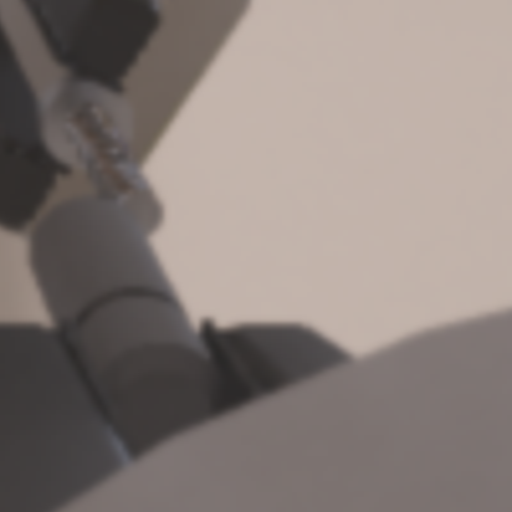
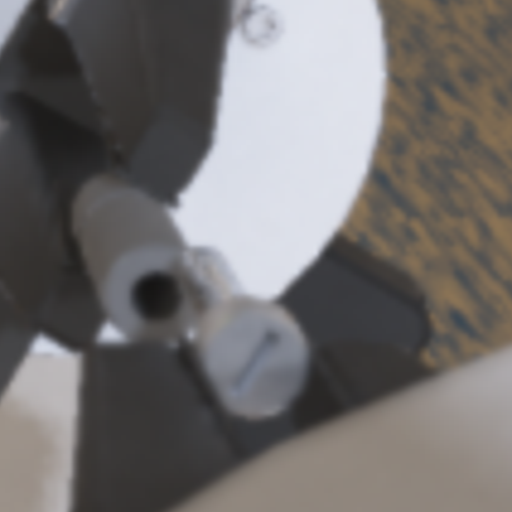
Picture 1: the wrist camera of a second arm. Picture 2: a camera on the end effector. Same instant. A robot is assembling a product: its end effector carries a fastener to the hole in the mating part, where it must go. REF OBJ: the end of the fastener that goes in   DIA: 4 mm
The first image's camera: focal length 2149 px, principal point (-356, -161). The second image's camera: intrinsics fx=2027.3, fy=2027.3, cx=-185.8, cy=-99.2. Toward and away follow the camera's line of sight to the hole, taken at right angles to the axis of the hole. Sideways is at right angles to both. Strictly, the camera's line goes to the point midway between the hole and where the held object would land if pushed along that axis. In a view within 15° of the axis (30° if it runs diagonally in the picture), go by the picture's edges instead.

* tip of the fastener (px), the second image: (203, 268)
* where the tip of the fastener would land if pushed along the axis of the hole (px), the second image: (196, 257)

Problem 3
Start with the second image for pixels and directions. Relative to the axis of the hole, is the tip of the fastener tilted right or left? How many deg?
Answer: right, 1°

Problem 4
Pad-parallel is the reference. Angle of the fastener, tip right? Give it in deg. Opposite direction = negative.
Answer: +3
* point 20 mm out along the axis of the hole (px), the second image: (199, 388)
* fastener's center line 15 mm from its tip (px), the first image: (100, 147)

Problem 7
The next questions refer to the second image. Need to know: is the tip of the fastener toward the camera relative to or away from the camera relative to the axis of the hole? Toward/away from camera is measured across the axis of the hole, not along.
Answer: toward

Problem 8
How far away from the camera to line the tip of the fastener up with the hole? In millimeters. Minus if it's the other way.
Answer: +1
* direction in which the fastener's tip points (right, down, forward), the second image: [0.04, -0.09, 0.99]
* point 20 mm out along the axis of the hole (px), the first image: (37, 142)
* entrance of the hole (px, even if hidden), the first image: (85, 248)
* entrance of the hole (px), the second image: (156, 296)
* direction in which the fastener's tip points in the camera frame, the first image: [-0.02, 0.20, -0.98]
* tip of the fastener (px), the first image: (138, 216)
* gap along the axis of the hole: 3 mm
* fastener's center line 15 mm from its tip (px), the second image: (234, 326)
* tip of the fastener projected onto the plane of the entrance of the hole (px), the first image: (147, 233)
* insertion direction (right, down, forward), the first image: [0.00, 0.25, -0.97]

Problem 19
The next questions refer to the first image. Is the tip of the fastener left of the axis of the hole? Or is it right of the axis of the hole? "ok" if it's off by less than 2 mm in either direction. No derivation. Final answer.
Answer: right

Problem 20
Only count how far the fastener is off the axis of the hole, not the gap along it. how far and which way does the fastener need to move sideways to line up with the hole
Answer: 4 mm left

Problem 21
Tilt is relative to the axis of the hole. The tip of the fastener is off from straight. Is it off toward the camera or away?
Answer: toward

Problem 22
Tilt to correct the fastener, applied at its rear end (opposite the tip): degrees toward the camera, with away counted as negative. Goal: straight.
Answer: 3°
